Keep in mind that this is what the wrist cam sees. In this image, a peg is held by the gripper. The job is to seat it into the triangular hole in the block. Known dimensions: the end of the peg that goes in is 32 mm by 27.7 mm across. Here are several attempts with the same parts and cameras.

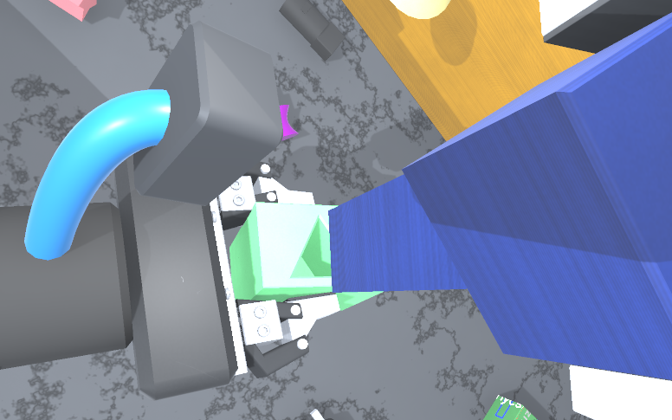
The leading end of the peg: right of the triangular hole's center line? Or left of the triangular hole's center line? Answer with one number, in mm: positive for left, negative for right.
-0.4
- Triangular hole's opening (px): (324,255)

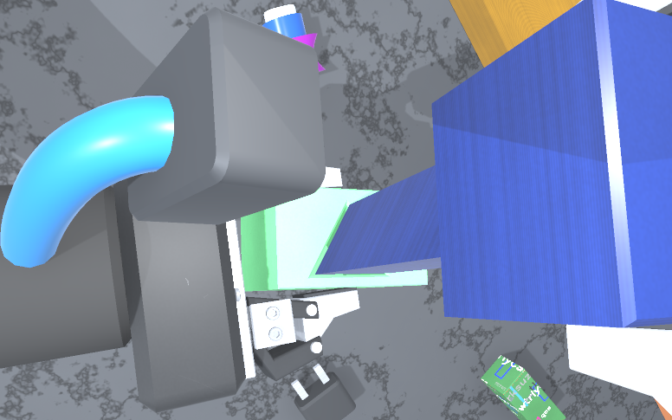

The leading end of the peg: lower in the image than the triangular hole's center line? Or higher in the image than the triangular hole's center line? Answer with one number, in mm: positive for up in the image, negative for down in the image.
0.0
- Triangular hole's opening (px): (349,251)

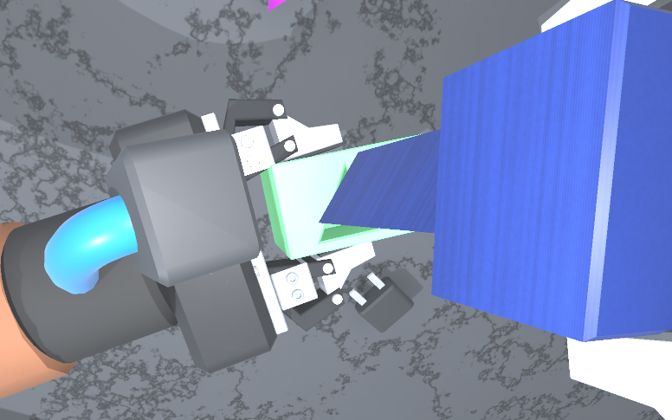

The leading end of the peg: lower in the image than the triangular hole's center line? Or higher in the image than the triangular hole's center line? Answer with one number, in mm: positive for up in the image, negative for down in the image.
4.6
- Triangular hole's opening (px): (354,211)

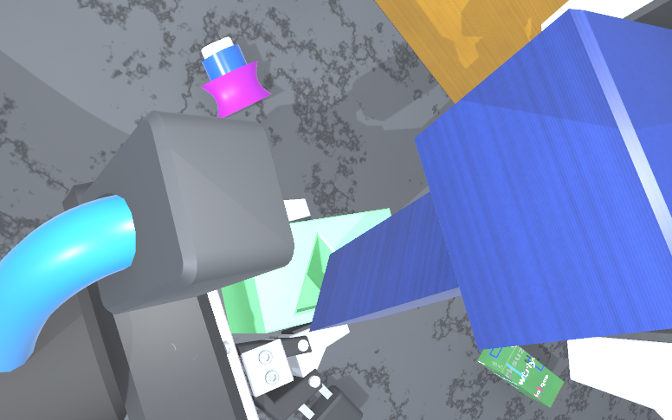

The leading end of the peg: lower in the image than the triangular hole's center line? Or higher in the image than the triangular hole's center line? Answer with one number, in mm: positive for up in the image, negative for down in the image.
-8.6
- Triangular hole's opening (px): (329,280)

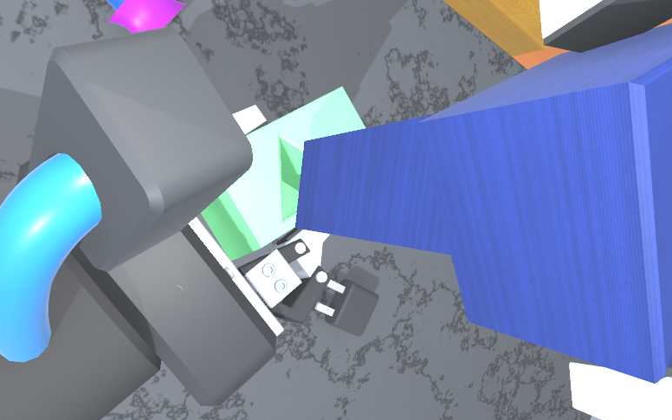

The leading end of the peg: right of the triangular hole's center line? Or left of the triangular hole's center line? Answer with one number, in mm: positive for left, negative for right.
-3.3
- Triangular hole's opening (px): (305,178)

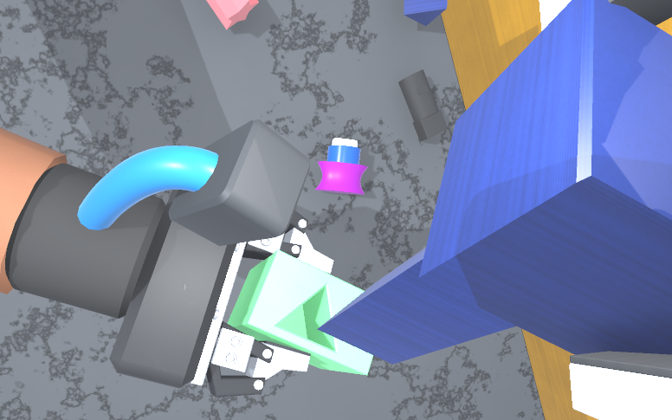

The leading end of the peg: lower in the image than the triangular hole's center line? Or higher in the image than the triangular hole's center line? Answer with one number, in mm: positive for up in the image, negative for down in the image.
-4.3
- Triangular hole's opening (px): (313,320)

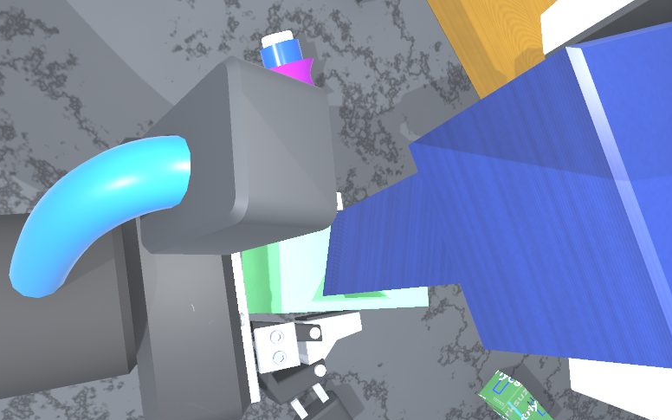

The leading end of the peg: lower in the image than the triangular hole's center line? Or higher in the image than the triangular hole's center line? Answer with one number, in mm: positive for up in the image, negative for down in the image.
5.9
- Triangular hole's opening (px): (351,274)
